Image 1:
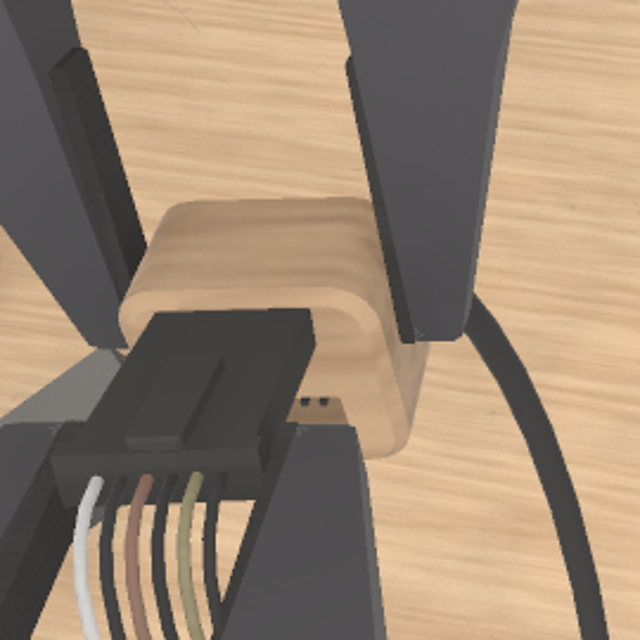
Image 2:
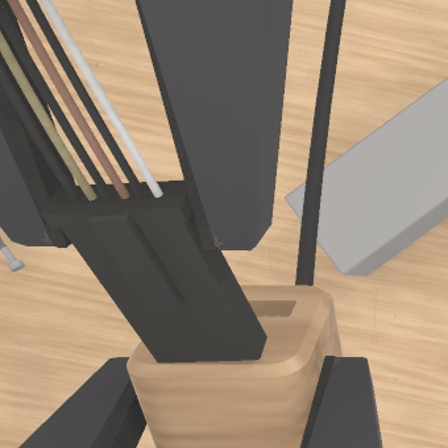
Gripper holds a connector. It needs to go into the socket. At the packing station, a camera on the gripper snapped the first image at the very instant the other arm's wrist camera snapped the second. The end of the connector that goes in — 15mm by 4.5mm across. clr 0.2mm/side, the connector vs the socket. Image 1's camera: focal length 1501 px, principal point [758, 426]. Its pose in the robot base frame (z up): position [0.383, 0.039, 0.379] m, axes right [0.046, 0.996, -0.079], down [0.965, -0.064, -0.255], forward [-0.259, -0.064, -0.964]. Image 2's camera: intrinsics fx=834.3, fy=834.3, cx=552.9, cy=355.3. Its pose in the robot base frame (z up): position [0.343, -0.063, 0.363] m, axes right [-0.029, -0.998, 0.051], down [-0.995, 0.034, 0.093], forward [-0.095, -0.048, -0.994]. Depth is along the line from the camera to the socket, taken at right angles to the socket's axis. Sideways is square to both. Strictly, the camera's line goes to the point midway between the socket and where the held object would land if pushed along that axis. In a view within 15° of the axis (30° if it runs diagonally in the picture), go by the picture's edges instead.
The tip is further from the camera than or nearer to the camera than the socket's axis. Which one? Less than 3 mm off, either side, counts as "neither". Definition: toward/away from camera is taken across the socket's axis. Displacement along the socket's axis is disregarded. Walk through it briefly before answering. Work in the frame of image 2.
Image 2: tip at [213, 350], socket at [243, 308]
Image 1: tip at [236, 329], socket at [272, 415]
Let g be the gap along the axis, d the offset away from image 2's camera, and s the offset to the right in image 2
s ≈ -5.6 mm
In image 2 it looks -4.9 mm out along the axis: 0.87 g + 0.5 d + 0.01 s = -4.9
In image 1 it looks -5.7 mm across the axis (right is positive): 0.78 d - 0.62 s = -5.7
Solving: g = 1.2 mm, d = -11.8 mm
Answer: Nearer

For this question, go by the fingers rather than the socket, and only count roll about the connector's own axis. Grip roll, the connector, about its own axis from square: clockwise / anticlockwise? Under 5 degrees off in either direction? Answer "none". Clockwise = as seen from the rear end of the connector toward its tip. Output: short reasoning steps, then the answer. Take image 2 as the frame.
Across its tip, its midline runs from [162, 352] to [264, 349]
Square in the fingers, that would run from [162, 351] to [264, 349]
So it's rolled about 1° anticlockwise
Answer: none

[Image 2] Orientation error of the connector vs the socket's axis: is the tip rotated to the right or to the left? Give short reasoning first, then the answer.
Tip at [213, 350]
20 mm back along its center line: [148, 246]
If it were straight, that would be at [176, 221]
The difference has a component of 32.3 px to the left
At about 8.7 px/mm, that's 32.3 / 8.7 = 3.7 mm
Its rear end leans asin(3.7 / 20) = 11° that way, so its tip points to the right
Answer: Right

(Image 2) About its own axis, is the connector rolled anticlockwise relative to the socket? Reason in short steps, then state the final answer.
Across its tip, its midline runs from [162, 352] to [264, 349]
Matched to the socket, that would run from [161, 353] to [265, 347]
So it's rolled about 2° clockwise
Answer: No

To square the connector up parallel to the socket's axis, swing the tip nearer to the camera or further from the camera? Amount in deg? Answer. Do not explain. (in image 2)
Nearer, 12 degrees

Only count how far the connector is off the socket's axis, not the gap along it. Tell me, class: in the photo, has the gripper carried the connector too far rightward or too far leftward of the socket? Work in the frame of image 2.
It has carried it too far leftward.

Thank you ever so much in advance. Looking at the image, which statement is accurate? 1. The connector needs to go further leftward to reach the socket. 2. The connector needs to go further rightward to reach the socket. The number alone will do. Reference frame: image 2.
2
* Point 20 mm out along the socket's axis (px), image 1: [224, 562]
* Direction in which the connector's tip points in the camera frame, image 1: [-0.08, -0.50, 0.87]
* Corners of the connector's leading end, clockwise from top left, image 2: [167, 340], [268, 336], [260, 361], [157, 364]
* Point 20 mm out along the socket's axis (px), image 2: [213, 187]
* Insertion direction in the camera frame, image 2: [0.00, 0.81, 0.58]
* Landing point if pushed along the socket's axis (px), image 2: [215, 357]
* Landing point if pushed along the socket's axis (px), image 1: [239, 321]
